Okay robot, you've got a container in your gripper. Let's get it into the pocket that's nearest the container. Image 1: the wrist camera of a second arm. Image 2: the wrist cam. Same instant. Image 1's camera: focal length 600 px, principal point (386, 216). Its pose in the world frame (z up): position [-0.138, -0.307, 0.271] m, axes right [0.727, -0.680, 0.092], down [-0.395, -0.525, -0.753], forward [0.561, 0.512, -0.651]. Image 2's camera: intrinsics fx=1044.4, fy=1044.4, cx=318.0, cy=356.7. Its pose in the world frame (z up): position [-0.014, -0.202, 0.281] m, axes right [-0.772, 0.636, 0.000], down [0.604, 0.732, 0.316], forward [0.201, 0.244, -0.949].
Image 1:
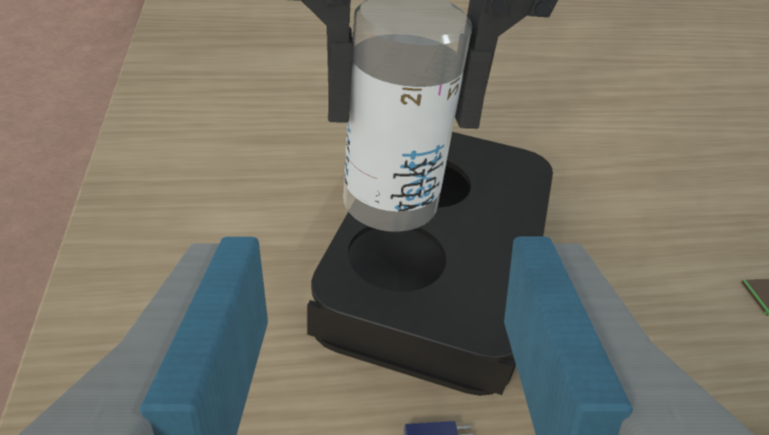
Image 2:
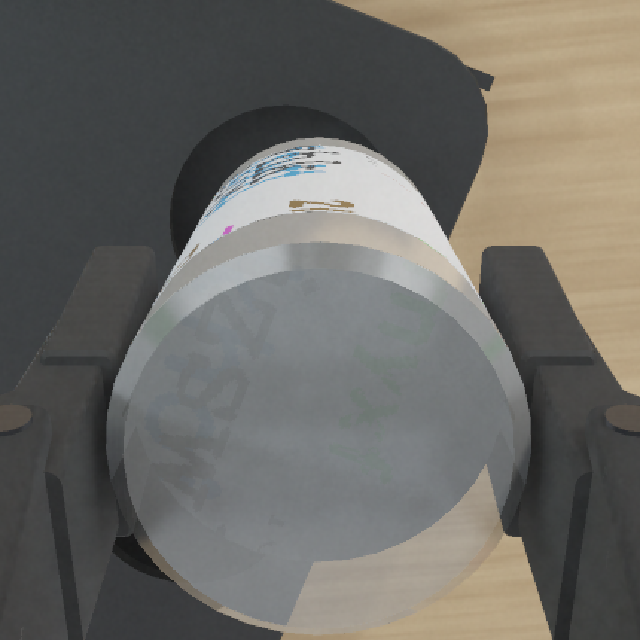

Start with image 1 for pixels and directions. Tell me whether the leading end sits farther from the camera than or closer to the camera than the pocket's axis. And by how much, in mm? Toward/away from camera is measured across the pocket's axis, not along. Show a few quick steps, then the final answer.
Leading end at (390, 202), pocket at (397, 254)
Gap along the axis ≈ 32.0 mm
Pushed straight in, it lands at (383, 254)
Its miss has a component of 2.4 px closer to the camera
Scale that way ≈ 1.48 px/mm
Offset = 2.4 / 1.48 = 1.6 mm
Final answer: Closer, 1.6 mm

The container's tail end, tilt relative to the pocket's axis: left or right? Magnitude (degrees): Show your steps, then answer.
Leading end at (390, 202)
50 mm back along its center line: (402, 102)
If it were straight, that would be at (402, 102)
The difference has a component of 0.0 px left
At about 2.62 px/mm, that's 0.0 / 2.62 = 0.0 mm
Its tail end leans asin(0.0 / 50) = 0° that way
Final answer: 0 deg
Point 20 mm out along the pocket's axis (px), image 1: (401, 222)
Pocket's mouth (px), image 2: (285, 224)
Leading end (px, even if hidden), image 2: (318, 257)
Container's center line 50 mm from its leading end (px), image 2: (318, 345)
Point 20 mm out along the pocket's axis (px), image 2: (282, 245)
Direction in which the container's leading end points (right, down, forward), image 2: [0.00, -0.31, 0.95]
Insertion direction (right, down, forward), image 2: [0.00, -0.32, 0.95]
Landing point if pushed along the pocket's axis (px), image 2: (318, 221)

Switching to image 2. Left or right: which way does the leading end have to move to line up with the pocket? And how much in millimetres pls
Left, 6.5 mm

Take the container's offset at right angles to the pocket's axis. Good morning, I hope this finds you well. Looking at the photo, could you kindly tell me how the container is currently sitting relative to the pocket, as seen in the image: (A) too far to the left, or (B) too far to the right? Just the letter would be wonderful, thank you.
B
